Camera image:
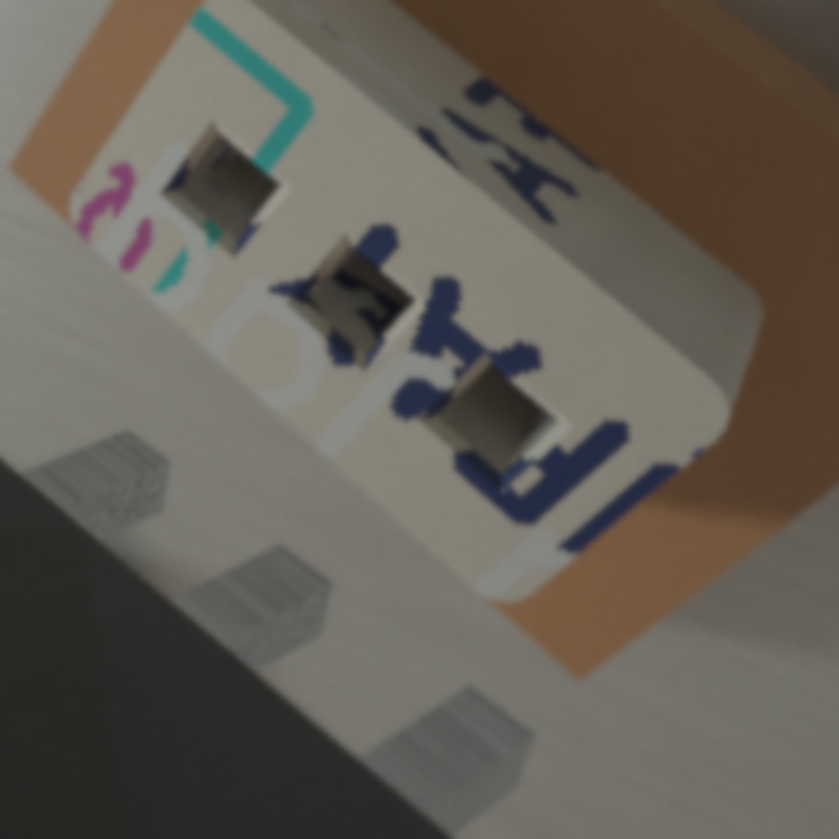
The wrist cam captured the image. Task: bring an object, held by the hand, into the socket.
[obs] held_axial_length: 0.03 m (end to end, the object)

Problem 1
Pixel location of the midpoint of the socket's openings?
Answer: (355, 303)
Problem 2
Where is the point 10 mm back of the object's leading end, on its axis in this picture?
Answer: (161, 664)
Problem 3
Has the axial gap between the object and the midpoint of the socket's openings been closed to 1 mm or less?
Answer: No
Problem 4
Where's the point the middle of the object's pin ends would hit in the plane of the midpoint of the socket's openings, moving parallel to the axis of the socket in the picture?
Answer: (452, 389)
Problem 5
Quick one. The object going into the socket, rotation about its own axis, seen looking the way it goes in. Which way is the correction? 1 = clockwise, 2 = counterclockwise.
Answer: 1
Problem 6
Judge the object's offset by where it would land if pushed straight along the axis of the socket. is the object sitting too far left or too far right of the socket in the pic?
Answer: too far right
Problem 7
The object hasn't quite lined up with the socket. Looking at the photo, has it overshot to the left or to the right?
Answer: It has overshot to the right.
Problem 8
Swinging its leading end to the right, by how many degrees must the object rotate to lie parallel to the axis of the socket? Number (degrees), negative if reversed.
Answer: -20
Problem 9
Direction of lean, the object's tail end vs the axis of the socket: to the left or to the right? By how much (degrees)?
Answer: Left, 20 degrees
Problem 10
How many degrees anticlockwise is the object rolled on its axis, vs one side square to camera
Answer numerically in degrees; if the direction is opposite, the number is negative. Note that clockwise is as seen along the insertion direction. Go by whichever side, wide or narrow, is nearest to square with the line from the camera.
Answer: 34
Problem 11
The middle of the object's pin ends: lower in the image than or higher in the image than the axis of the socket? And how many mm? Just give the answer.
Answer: Lower, 4.7 mm
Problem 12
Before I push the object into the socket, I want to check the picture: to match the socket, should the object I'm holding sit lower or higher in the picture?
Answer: higher
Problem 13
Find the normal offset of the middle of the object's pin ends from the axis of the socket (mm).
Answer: 8.6 mm
